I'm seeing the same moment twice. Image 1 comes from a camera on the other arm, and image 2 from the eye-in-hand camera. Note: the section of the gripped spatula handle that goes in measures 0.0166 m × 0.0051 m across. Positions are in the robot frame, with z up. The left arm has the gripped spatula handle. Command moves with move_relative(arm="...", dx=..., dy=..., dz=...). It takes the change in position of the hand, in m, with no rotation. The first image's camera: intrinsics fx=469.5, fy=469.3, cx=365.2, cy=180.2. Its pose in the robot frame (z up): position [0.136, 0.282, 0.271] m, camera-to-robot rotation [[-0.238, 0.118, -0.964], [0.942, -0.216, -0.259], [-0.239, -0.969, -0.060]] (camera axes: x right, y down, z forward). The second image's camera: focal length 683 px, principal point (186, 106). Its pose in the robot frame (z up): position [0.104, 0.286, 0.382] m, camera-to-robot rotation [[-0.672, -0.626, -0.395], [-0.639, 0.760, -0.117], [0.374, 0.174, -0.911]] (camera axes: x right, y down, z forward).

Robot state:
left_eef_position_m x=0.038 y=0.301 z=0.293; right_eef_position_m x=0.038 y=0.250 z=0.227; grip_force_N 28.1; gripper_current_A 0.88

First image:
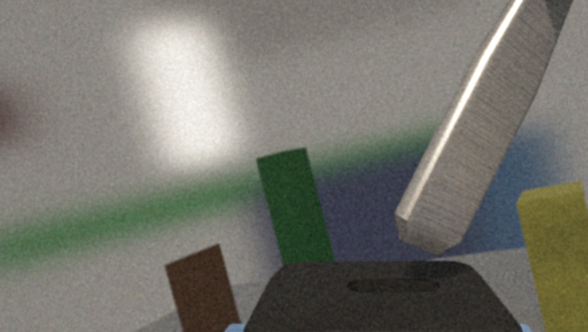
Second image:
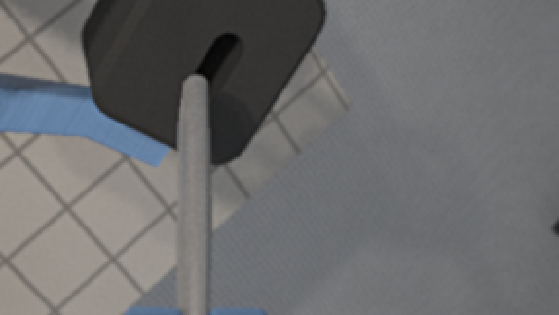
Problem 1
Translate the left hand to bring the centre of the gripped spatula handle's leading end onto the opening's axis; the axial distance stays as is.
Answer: move_relative(arm="left", dx=-0.004, dy=-0.006, dz=0.001)
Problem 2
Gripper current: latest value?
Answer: 0.88 A
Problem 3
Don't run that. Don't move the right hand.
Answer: move_relative(arm="right", dx=0.000, dy=0.000, dz=0.000)
